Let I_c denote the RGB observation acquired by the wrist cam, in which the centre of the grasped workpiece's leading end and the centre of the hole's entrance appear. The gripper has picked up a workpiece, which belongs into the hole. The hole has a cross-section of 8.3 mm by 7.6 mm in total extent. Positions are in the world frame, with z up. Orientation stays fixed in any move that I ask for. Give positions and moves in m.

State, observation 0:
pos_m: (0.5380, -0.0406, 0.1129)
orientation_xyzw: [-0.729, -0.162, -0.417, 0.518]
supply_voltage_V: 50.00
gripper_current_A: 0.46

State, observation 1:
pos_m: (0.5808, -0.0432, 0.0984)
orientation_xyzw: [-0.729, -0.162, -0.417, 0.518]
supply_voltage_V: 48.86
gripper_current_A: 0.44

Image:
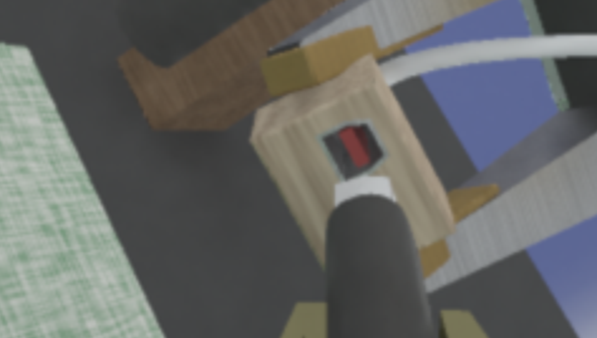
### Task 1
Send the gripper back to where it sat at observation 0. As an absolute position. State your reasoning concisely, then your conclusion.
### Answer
Now at (0.5808, -0.0432, 0.0984)
Move by (-0.0428, 0.0026, 0.0145)
x: 0.5808 - 0.0428 = 0.5380
y: -0.0432 + 0.0026 = -0.0406
z: 0.0984 + 0.0145 = 0.1129
Answer: (0.5380, -0.0406, 0.1129)
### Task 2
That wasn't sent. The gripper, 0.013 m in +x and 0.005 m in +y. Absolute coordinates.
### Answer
(0.5938, -0.0382, 0.0984)
